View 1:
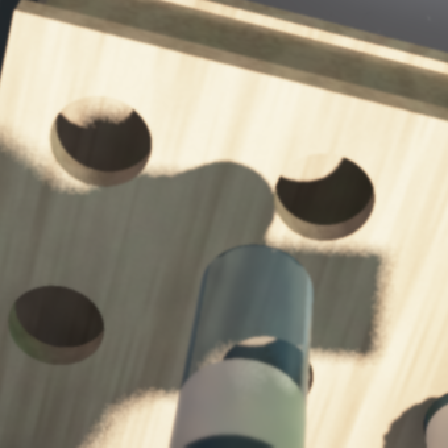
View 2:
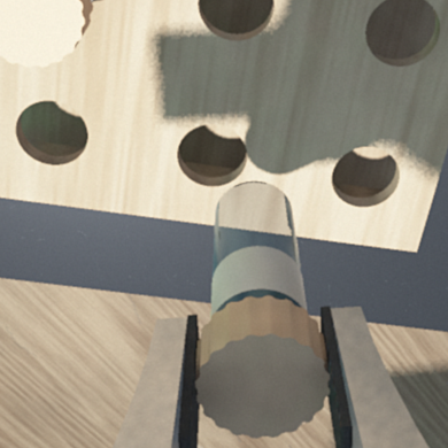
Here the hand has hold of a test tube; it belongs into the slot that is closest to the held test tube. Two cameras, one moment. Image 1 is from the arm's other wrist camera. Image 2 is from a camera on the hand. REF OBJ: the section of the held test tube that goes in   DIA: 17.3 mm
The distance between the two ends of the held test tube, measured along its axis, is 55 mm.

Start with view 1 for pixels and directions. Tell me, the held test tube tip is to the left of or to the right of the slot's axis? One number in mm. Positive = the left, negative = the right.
10.3

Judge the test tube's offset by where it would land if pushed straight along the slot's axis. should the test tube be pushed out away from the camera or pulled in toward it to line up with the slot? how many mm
pushed out away from the camera, 0.7 mm

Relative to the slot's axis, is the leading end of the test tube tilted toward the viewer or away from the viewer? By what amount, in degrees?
0°

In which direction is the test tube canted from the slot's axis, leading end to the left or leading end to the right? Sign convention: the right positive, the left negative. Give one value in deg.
1
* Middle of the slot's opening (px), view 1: (324, 198)
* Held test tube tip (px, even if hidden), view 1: (256, 288)
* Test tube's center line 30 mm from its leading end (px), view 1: (239, 429)
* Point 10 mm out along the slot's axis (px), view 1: (324, 230)
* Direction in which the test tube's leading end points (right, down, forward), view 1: [0.05, -0.37, 0.93]
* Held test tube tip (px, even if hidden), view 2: (253, 213)
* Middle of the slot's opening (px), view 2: (212, 156)
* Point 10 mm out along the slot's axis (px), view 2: (210, 174)
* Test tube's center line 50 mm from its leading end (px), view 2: (261, 368)
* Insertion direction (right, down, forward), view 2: [-0.04, -0.43, 0.90]
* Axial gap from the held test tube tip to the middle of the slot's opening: 27.9 mm
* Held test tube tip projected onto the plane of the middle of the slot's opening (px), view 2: (252, 156)
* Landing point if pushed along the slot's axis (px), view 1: (265, 191)

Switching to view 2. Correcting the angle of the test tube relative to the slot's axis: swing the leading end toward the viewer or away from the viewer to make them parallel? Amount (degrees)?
Toward, 1°
